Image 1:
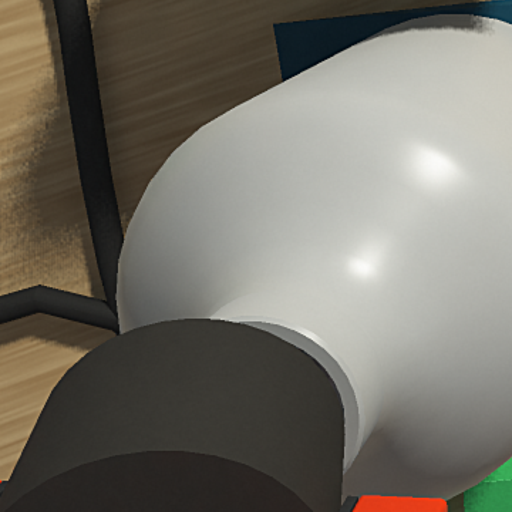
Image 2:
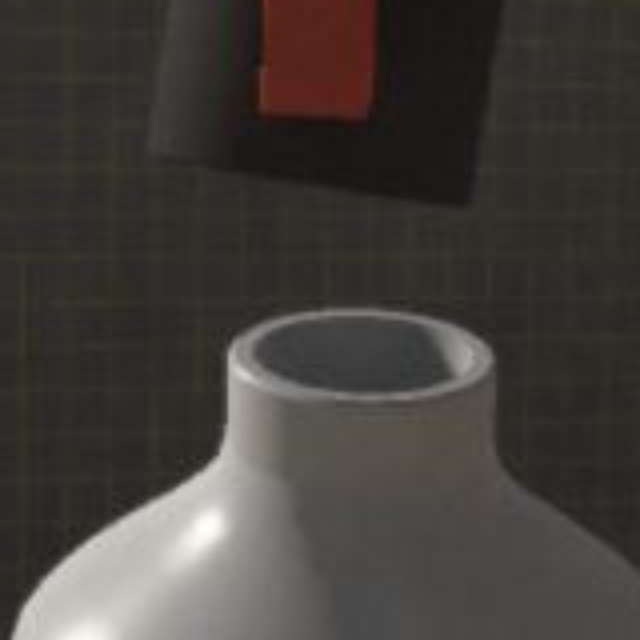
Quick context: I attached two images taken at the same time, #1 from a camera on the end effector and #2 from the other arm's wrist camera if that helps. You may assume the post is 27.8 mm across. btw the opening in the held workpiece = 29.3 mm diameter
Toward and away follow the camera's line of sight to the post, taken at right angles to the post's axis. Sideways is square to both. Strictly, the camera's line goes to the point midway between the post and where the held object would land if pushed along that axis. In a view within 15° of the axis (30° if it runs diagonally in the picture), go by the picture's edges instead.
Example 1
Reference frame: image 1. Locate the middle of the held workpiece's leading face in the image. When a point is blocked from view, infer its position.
x=196, y=442
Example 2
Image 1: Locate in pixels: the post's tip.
x=259, y=414
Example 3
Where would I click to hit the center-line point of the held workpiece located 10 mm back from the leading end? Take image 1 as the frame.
x=182, y=496
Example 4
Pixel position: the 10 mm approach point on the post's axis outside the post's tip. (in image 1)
x=226, y=453
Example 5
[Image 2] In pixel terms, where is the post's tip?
x=363, y=353
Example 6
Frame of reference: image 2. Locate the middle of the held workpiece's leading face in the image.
x=309, y=181
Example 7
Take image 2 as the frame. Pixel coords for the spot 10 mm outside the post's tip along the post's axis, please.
x=366, y=262
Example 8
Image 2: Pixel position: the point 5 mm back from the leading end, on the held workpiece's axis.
x=317, y=132
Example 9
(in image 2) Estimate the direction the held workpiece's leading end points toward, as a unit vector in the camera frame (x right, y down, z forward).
[-0.17, 0.98, 0.09]
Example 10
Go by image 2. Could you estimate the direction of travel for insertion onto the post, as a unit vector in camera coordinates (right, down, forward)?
[-0.05, 0.93, 0.36]
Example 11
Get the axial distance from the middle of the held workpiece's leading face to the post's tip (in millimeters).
18.2
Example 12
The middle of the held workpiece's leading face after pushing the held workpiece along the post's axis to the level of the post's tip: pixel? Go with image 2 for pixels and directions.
x=305, y=349
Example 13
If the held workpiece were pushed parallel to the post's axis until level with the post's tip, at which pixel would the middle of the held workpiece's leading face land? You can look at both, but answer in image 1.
x=259, y=372
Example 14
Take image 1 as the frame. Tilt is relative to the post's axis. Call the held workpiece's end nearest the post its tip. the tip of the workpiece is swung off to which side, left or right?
left
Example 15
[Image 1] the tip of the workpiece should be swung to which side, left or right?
right
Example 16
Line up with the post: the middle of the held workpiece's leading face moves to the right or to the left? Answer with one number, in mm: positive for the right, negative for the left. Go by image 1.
3.6
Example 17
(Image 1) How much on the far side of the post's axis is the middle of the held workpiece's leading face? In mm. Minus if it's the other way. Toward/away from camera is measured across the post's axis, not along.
-4.9
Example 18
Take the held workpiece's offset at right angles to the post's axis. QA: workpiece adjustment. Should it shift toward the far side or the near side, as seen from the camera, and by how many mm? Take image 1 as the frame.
Far side, 4.9 mm
